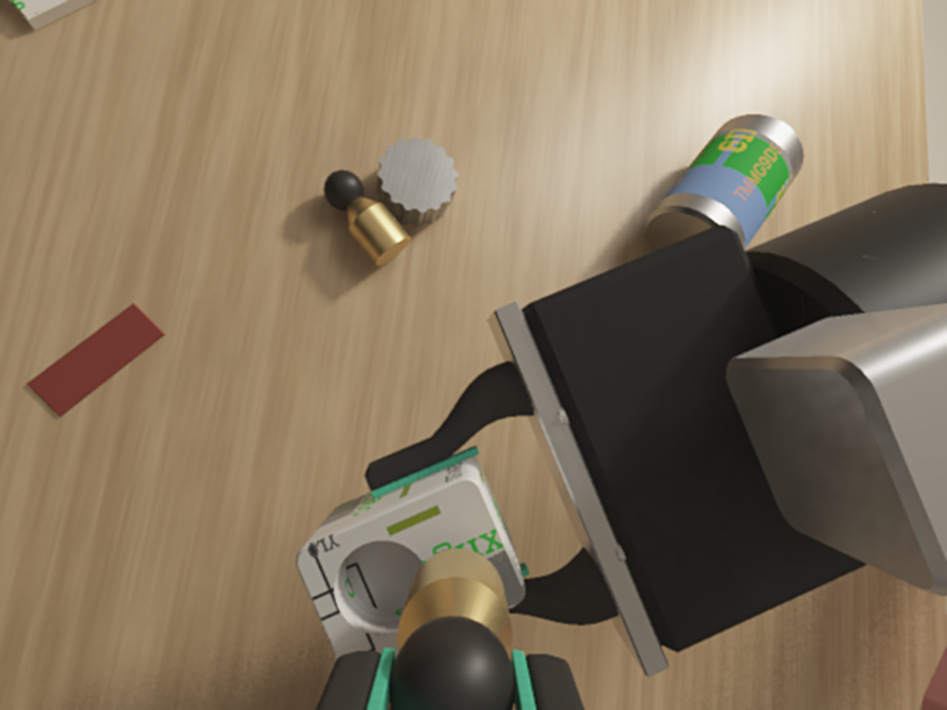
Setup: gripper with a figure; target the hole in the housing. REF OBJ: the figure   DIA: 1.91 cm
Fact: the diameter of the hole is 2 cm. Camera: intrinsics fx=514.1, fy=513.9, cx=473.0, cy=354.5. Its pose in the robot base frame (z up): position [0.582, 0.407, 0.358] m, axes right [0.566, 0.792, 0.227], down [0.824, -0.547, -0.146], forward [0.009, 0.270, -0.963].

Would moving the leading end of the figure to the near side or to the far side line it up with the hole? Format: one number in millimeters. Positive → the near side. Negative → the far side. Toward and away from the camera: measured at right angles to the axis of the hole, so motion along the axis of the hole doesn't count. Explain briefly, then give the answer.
Leading end at (457, 596), hole at (382, 587)
Gap along the axis ≈ 4.3 mm
Pushed straight in, it lands at (457, 587)
Its miss has a component of 13.7 px to the near side
Scale that way ≈ 4.78 px/mm
Offset = 13.7 / 4.78 = 2.9 mm
Answer: -2.9
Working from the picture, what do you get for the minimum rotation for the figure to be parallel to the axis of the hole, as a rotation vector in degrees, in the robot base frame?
[3, 5, 1]
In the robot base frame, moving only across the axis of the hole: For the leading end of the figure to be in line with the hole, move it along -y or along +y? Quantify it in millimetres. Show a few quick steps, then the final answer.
Move right ≈ -15.5 mm, along [0.71, 0.69, 0.18]
Move to the far side ≈ 2.9 mm, along [0.71, -0.68, -0.18]
y: -15.5 × 0.69 + 2.9 × -0.68 = -12.7 mm
Answer: -y, 12.7 mm
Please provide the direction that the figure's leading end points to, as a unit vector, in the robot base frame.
[0.10, 0.20, -0.98]
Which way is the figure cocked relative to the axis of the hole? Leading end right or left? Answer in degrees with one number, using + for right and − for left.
2
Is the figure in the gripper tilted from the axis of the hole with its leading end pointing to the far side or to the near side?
Far side
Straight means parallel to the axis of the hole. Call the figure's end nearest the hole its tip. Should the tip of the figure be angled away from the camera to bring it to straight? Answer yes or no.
no
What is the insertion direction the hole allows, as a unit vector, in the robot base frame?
[0.00, 0.25, -0.97]
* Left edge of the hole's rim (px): (335, 579)
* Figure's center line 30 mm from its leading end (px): (453, 670)
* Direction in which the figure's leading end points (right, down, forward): [-0.01, 0.11, 0.99]
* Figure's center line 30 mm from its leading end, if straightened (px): (455, 694)
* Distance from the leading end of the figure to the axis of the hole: 15.7 mm
